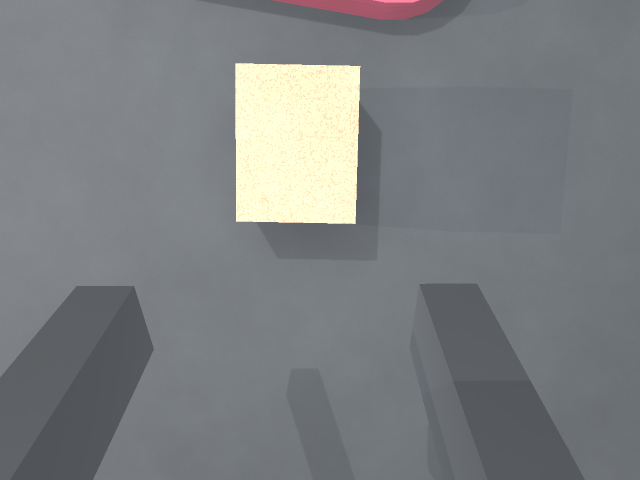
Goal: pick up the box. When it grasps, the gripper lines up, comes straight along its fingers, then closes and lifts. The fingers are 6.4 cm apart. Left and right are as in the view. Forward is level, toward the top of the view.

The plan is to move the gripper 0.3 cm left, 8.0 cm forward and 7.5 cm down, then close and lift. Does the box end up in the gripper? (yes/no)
no
